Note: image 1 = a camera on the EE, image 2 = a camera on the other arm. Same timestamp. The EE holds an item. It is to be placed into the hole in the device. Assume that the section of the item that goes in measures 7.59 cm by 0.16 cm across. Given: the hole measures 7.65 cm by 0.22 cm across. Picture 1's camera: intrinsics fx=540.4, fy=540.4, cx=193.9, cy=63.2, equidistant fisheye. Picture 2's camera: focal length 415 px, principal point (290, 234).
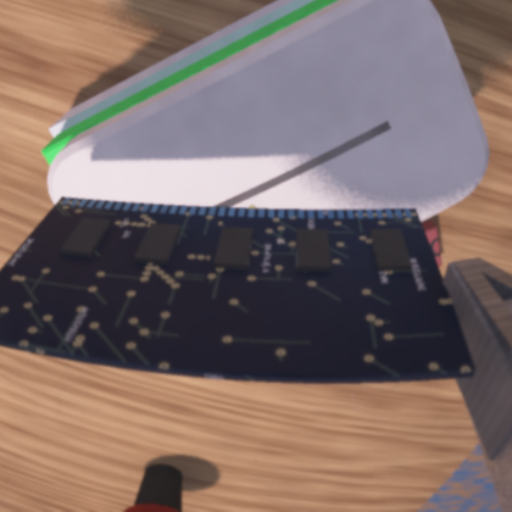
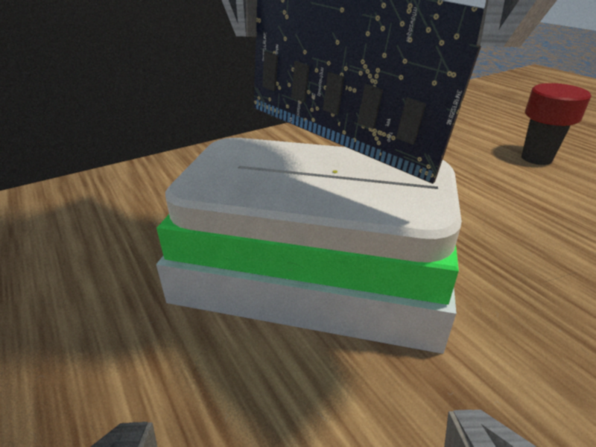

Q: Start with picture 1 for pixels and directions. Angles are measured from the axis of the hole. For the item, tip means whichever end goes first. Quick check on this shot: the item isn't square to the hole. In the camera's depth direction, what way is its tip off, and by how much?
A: Toward the camera, 3°
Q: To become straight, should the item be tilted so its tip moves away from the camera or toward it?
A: It should be tilted so its tip moves away from the camera.
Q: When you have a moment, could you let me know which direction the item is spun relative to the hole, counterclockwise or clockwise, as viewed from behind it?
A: Clockwise
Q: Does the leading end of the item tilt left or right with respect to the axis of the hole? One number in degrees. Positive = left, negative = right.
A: -5
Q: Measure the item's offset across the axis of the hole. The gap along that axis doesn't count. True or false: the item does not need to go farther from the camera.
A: False
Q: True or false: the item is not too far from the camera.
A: True
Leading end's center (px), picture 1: (233, 209)
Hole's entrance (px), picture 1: (244, 196)
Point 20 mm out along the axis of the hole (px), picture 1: (244, 237)
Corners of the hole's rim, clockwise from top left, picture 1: (111, 249), (384, 122), (387, 130), (116, 256)
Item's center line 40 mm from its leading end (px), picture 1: (203, 341)
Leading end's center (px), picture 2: (333, 141)
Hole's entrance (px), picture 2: (333, 176)
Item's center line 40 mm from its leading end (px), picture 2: (353, 12)
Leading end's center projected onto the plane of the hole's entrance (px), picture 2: (331, 183)
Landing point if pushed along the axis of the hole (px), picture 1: (234, 178)
